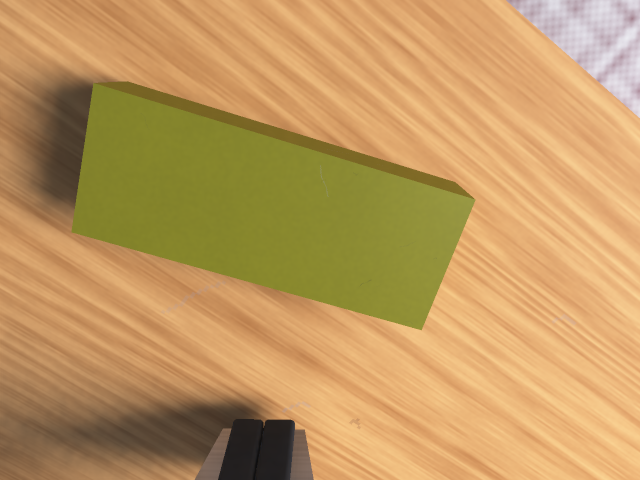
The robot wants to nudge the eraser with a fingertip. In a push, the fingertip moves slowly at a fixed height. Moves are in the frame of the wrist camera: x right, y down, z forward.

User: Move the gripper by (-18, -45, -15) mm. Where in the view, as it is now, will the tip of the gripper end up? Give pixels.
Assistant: (127, 179)

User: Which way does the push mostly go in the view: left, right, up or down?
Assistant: up

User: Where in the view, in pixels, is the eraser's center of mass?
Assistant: (274, 205)

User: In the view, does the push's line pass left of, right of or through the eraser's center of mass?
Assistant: Left of it

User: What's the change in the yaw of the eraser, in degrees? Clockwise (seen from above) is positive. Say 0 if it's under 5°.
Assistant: 29
